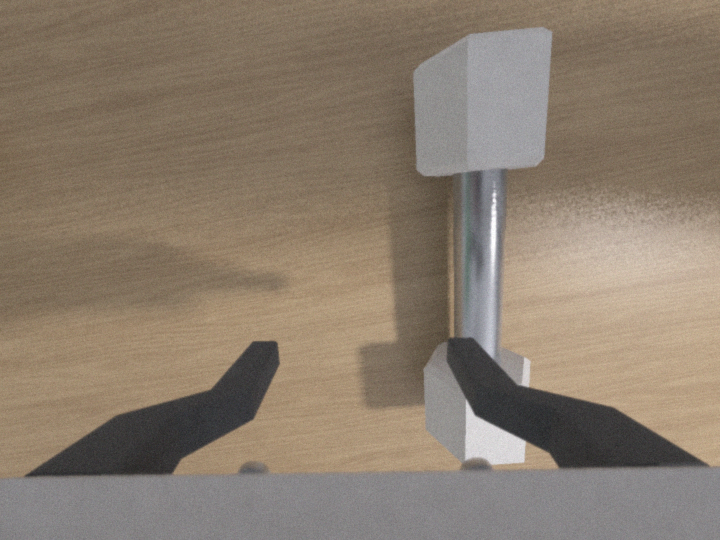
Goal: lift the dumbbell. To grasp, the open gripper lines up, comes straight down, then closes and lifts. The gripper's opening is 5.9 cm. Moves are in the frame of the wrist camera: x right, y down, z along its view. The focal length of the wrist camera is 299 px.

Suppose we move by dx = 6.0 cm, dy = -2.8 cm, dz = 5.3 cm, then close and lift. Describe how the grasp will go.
It's held firmly, and lifts cleanly.

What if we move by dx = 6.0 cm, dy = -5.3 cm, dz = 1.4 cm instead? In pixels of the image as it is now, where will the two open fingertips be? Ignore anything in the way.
(437, 212) and (586, 209)

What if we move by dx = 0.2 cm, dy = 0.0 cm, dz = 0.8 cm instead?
(291, 347) and (446, 344)

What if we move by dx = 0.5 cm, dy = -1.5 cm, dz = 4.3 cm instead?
(311, 299) and (431, 297)

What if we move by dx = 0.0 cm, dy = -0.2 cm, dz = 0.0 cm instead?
(278, 347) and (447, 344)

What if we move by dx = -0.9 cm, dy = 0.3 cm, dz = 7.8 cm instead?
(298, 322) and (394, 320)

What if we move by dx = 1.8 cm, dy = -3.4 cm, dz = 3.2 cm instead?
(336, 260) and (464, 258)
